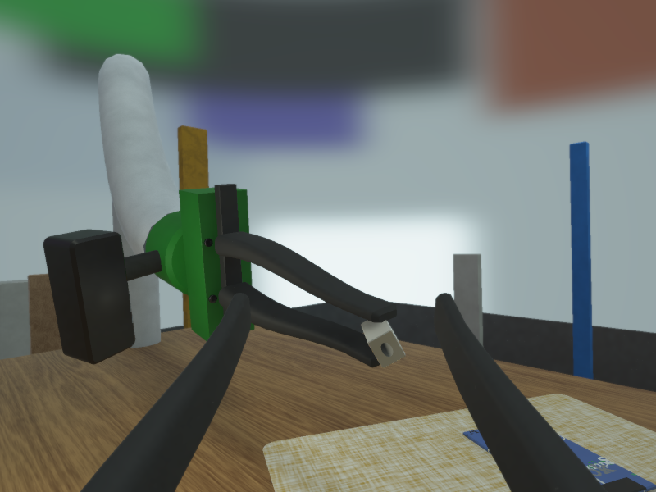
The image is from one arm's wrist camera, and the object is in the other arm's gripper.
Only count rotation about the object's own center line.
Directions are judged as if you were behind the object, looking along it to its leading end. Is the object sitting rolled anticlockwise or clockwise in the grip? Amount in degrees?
clockwise, 28.8 degrees
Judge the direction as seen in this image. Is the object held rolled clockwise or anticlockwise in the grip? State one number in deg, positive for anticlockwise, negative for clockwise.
+28.8
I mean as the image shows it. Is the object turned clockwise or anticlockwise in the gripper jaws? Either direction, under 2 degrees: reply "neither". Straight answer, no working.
anticlockwise
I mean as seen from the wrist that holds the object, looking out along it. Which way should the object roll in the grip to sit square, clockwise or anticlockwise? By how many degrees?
anticlockwise, 28.8 degrees
